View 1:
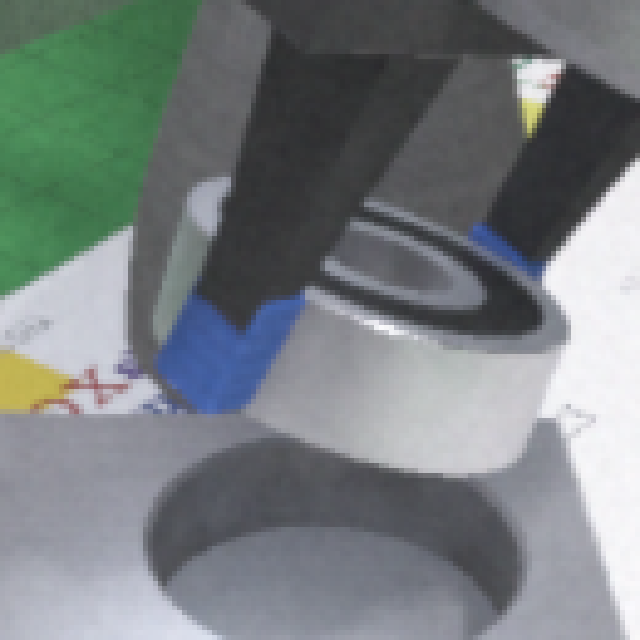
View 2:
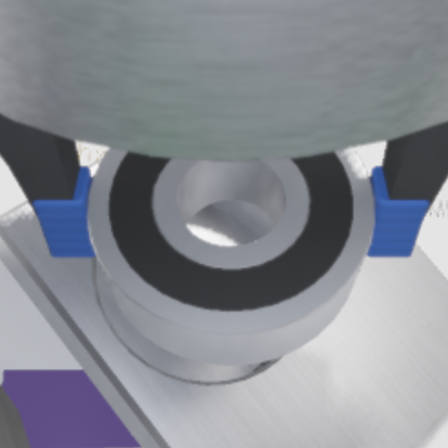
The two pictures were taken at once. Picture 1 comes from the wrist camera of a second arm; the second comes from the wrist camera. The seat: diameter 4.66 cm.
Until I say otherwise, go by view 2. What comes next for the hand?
Tilt the held bearing's top 17° to the right and 6° toward the bottom of the picture, pivoting on its lower end. Move the held bearing 1 mm to the right and 2 mm toward the top of the picture. Then push it straight in.
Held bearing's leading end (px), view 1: (341, 375)
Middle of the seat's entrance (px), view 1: (336, 541)
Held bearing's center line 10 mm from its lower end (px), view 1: (369, 297)
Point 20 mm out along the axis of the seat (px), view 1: (347, 404)
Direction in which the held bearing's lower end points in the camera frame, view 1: [-0.31, 0.81, 0.50]
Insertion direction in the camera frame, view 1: [-0.05, 0.75, 0.66]
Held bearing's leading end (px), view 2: (231, 241)
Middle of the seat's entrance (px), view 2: (207, 270)
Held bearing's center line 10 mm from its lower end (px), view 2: (231, 212)
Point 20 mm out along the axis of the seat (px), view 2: (234, 235)
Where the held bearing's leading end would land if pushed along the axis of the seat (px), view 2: (200, 279)
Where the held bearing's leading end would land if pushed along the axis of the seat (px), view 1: (329, 528)
